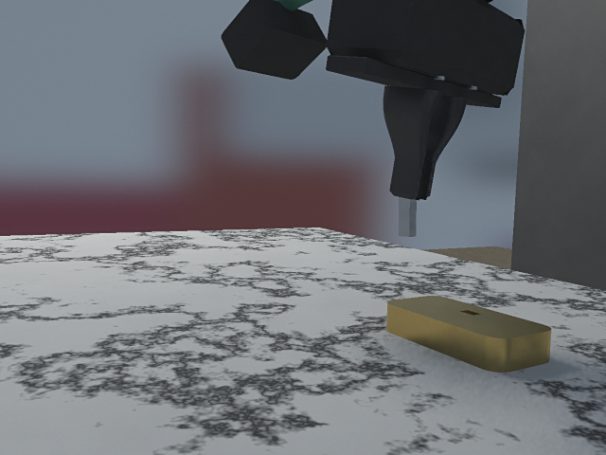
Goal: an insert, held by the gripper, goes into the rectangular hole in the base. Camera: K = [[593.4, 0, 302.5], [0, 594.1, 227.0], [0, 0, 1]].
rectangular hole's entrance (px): (470, 312)
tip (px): (407, 236)
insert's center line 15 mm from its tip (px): (407, 205)
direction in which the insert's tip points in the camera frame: [0.01, 1.00, 0.07]
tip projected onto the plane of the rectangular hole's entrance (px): (404, 297)
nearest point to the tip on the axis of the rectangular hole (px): (474, 245)
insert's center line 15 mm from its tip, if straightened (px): (408, 205)

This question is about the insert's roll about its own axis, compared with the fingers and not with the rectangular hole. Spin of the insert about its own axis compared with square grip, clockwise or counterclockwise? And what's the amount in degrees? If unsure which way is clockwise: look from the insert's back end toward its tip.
Can't tell exactly from this view: somewhere between 28° clockwise and 2° counterclockwise. I'd look again from closer, or from another side.

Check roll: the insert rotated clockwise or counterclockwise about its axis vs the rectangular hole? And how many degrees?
Unclear from this view: somewhere between 14° clockwise and 16° counterclockwise. I'd look again from closer, or from another side.

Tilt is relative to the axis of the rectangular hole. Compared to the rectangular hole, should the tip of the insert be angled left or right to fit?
Left.

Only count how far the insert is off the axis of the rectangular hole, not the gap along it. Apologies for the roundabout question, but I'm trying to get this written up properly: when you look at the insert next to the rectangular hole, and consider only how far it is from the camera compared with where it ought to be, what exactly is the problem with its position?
It's too far from the camera

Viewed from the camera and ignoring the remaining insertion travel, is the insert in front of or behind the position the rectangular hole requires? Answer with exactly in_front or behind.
behind
